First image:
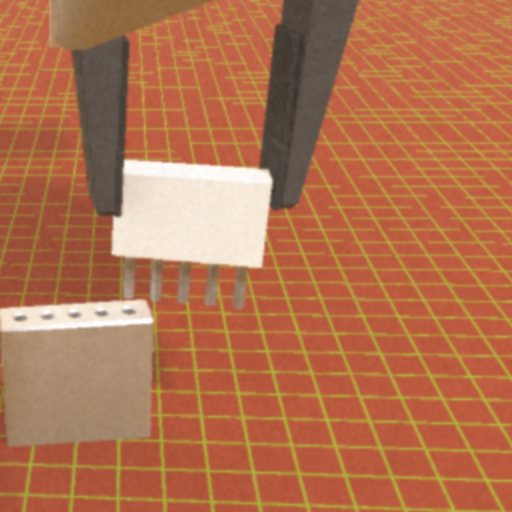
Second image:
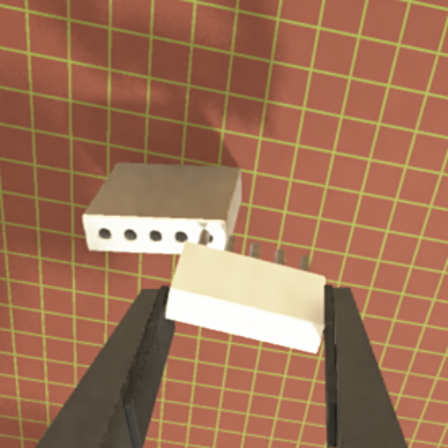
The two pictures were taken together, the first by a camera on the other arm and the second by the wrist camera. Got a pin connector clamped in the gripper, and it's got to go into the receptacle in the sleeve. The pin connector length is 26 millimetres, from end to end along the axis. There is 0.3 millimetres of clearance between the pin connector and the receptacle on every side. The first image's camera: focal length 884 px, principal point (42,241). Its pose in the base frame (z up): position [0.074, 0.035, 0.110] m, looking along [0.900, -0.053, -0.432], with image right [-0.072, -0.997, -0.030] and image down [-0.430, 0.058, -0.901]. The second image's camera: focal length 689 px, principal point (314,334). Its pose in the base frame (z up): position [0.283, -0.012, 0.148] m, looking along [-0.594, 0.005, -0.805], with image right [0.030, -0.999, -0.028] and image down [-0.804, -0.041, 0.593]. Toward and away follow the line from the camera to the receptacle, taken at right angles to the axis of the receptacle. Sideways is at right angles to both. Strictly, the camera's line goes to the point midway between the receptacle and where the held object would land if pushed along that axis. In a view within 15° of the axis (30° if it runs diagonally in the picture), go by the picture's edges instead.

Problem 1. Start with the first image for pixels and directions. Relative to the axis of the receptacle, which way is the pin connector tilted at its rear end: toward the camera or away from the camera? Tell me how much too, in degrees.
0 degrees

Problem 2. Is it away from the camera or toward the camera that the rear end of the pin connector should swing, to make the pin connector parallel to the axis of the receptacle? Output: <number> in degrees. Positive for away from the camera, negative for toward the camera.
0

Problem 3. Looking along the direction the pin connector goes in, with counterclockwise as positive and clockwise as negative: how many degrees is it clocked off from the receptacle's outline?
-15°

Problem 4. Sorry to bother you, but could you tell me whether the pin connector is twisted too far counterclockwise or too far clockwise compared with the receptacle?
Clockwise

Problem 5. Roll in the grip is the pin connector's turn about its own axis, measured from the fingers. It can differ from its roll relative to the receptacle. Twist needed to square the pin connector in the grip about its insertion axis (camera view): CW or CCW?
CCW

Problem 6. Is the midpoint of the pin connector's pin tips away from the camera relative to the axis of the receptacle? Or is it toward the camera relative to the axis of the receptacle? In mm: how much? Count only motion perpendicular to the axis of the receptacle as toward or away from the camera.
Away, 3 mm

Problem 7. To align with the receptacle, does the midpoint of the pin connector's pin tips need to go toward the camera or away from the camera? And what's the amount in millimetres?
Toward, 3 mm

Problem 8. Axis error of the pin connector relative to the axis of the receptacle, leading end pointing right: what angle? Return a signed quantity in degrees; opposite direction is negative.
-2
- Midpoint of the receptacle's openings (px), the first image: (74,313)
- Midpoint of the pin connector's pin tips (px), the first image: (182,300)
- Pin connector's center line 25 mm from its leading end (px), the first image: (192,175)
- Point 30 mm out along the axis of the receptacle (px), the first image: (72,162)
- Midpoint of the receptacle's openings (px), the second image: (155,236)
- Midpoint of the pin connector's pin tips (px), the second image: (255,246)
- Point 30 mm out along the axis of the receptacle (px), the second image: (116,323)
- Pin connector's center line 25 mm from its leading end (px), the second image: (246,319)
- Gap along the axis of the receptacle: 2 mm
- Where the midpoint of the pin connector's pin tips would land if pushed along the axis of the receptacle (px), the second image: (256,242)
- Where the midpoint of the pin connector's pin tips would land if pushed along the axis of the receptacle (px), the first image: (182,308)

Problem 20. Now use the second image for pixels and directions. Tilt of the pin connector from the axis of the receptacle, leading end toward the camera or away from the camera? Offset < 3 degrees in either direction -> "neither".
neither
